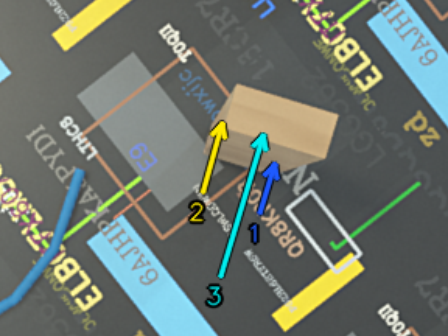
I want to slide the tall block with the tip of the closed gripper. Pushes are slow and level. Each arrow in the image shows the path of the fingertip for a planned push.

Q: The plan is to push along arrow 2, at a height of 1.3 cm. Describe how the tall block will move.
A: It slides, and turns clockwise by about 40° (seen from above).
